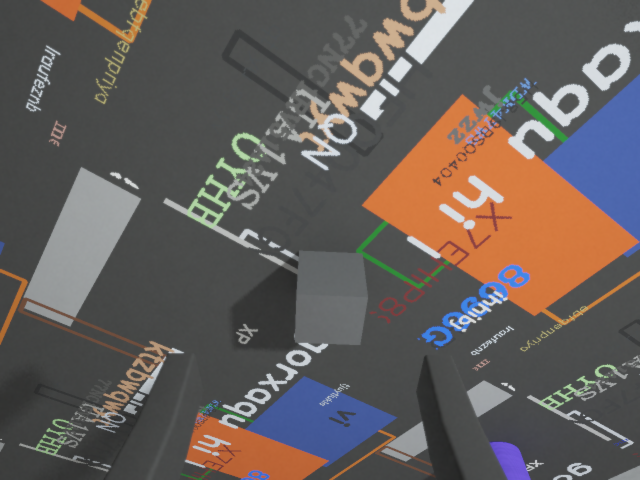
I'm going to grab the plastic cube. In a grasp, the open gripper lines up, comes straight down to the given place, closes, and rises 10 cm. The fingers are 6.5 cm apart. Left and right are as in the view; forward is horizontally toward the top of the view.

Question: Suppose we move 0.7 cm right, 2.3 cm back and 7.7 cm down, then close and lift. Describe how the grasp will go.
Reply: It's held firmly, and lifts cleanly.
